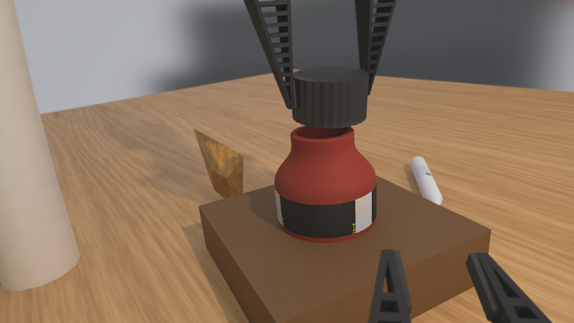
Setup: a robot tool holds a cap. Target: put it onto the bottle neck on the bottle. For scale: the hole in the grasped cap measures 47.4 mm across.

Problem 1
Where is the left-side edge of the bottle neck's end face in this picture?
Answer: (291, 132)
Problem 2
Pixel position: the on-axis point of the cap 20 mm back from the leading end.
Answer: (329, 88)
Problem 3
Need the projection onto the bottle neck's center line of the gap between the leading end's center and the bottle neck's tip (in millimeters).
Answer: 9.5
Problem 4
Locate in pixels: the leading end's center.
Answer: (328, 116)
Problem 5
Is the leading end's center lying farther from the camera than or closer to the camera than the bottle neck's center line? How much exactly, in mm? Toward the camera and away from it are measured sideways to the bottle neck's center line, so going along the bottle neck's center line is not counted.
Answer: Unclear from this view: somewhere between 1.0 mm closer and 11.0 mm farther. I'd look again from closer, or from another side.
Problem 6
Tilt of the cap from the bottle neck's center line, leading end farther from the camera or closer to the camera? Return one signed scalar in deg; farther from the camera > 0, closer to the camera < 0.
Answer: 4
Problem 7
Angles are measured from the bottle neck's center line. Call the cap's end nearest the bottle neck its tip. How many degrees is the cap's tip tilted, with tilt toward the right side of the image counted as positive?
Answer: -3°
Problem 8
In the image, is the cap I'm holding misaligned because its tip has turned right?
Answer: No
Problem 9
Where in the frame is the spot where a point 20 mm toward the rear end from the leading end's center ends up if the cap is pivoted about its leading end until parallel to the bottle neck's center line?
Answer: (327, 88)
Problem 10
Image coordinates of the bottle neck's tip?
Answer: (321, 130)
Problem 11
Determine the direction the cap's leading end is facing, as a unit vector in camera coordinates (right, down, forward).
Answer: [0.03, 0.91, 0.41]
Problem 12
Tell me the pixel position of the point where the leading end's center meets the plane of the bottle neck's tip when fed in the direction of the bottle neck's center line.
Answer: (329, 129)
